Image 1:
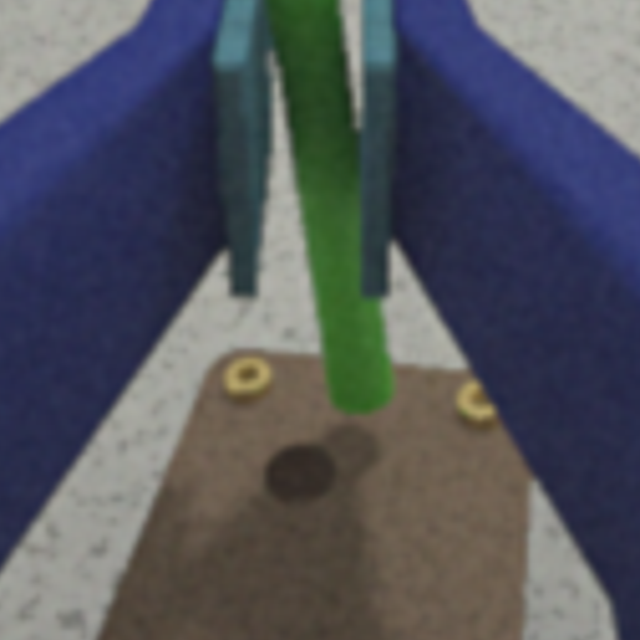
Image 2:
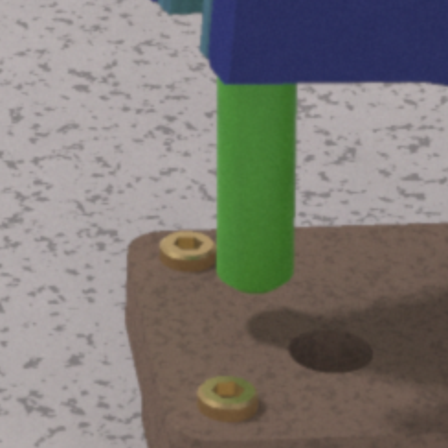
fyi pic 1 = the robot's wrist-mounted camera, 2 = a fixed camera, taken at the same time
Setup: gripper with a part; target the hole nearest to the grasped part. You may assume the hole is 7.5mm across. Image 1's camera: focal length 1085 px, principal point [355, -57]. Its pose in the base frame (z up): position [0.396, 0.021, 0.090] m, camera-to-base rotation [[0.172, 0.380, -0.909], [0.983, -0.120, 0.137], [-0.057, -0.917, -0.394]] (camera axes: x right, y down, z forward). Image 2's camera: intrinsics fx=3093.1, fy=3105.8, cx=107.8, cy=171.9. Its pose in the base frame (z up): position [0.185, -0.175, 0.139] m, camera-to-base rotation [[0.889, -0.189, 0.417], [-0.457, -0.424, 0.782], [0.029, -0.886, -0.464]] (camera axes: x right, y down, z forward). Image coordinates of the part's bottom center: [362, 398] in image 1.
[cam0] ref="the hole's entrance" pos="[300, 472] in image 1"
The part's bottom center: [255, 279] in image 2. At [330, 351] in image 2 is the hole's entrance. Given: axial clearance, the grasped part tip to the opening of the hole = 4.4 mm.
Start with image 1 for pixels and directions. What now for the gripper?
Swing the part's tail end 3 degrees right and 4 degrees closer to the camera, pivoting on its bottom. Shift the part 7.1 mm left and 4.4 mm closer to the camera. Then slide it straight in.

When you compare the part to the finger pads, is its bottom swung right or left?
Right
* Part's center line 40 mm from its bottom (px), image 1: [310, 48]
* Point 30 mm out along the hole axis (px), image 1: [274, 230]
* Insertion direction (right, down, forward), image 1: [0.06, 0.92, 0.39]
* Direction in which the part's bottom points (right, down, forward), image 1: [0.12, 0.94, 0.33]
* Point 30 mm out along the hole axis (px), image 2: [352, 44]
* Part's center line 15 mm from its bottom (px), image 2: [256, 135]
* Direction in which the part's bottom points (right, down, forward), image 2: [0.02, 0.84, 0.53]
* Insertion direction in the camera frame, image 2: [-0.03, 0.89, 0.46]
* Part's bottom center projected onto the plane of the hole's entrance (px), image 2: [252, 321]
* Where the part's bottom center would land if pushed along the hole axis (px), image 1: [364, 430]

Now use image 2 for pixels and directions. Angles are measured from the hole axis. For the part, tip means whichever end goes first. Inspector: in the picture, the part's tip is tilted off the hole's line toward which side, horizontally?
Right

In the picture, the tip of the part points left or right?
right

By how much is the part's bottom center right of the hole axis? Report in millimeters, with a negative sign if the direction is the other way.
-7.1

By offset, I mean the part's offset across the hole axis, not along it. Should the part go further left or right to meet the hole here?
right
